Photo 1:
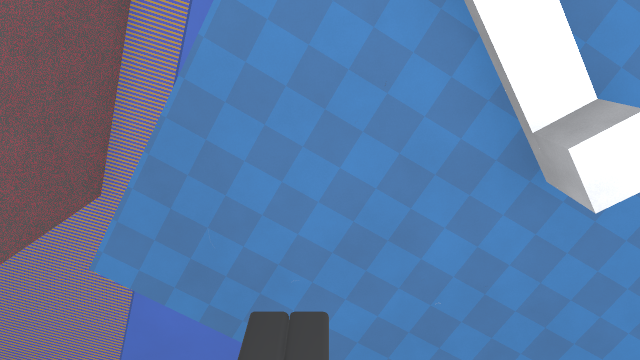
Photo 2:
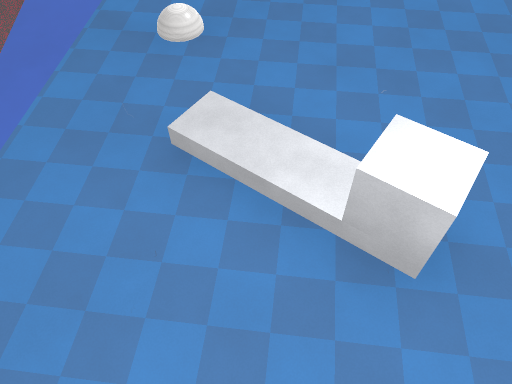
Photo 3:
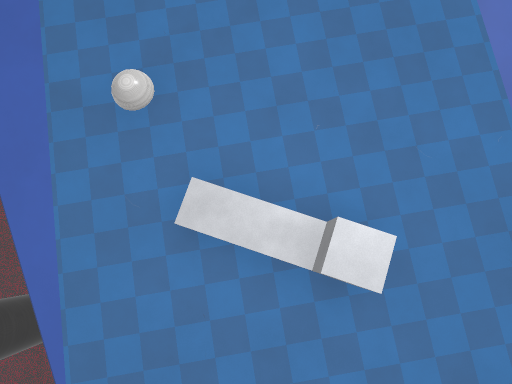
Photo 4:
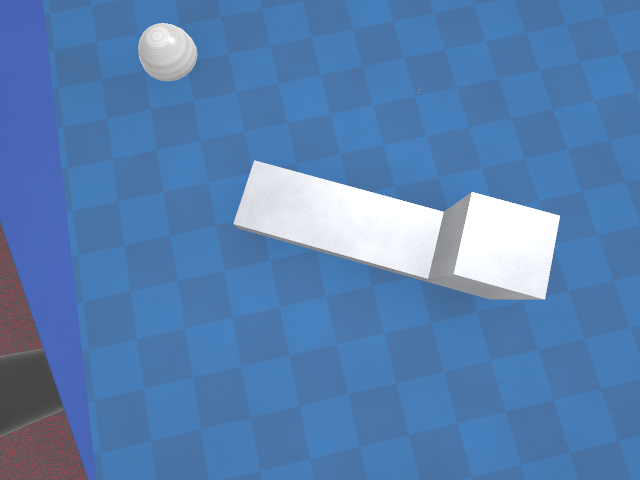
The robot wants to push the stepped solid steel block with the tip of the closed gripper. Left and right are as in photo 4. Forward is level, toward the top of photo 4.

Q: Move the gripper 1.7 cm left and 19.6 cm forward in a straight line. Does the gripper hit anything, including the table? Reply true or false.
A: false
